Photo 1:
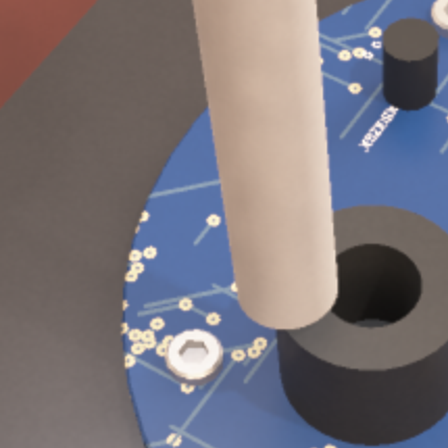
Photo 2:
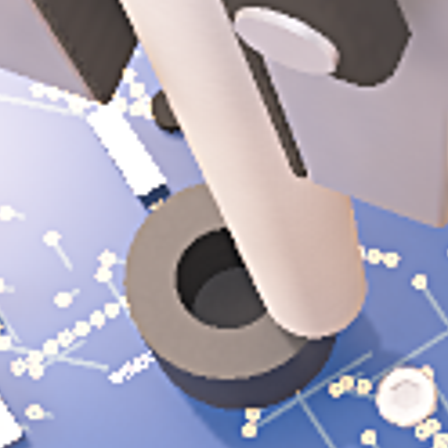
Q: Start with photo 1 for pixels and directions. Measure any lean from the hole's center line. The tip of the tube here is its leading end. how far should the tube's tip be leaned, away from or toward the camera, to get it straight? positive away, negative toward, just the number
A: +3.9°
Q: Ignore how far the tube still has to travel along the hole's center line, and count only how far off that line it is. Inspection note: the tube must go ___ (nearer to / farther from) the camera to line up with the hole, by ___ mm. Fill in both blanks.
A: Farther from, 1.9 mm
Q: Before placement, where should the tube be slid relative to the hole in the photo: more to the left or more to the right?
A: It should be slid more to the right.
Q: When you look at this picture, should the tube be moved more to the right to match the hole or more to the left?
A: right
